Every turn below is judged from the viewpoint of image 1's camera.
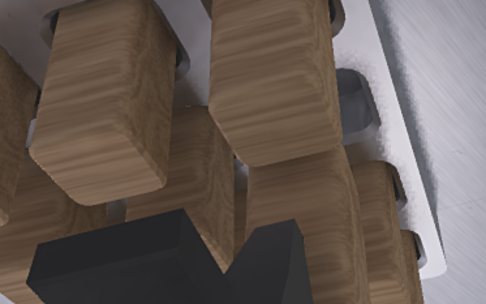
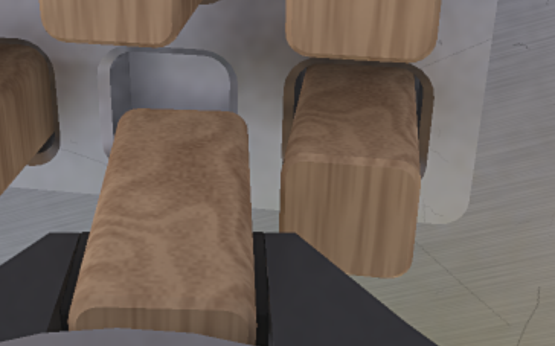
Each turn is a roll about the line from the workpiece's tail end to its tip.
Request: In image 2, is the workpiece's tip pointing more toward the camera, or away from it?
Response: Away
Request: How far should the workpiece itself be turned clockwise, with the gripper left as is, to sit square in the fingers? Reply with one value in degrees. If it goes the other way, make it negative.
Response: -2.0
